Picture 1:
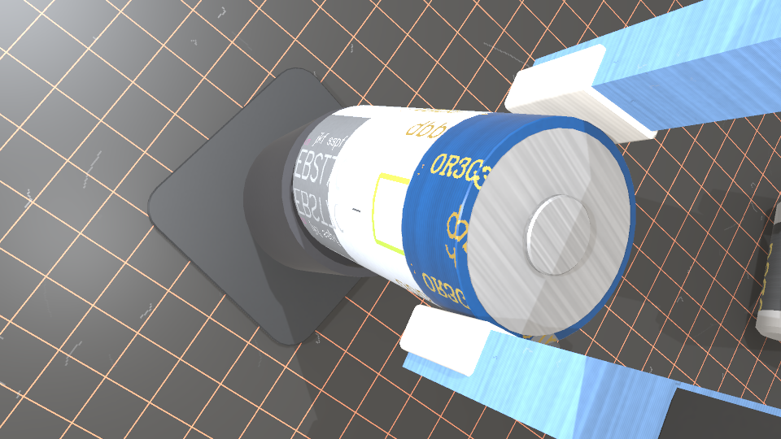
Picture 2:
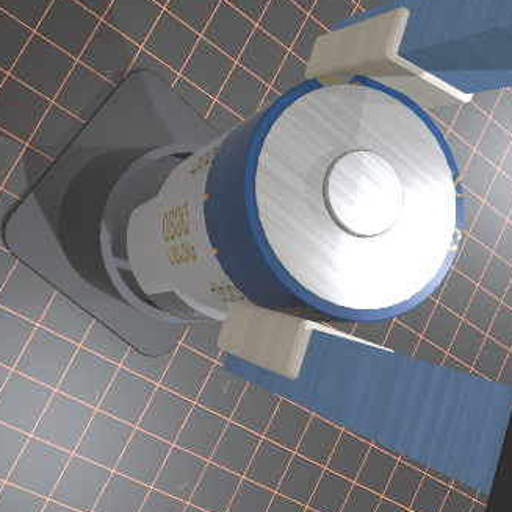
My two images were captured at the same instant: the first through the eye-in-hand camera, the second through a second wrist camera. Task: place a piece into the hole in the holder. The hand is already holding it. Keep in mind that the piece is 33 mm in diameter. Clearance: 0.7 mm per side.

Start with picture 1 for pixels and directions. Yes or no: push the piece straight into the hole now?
No. Tilt the piece's rear end 12° toward the top of the picture, pivoting on its tip. Move the piece 2 mm toward the bottom of the picture and 1 mm further from the camera. Then guide it straight in.
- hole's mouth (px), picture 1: (364, 191)
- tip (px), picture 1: (363, 181)
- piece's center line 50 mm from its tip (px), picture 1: (505, 220)
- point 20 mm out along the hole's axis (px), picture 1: (404, 184)
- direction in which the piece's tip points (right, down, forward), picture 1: [-0.47, -0.17, 0.86]
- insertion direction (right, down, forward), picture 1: [-0.43, 0.03, 0.90]
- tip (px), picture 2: (203, 242)
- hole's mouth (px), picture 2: (188, 233)
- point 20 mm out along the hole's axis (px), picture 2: (230, 241)
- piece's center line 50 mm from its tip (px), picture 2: (319, 206)
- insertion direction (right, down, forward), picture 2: [-0.41, -0.04, 0.91]
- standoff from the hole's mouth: 3 mm
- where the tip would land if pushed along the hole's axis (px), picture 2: (196, 241)
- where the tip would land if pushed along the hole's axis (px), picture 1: (357, 182)
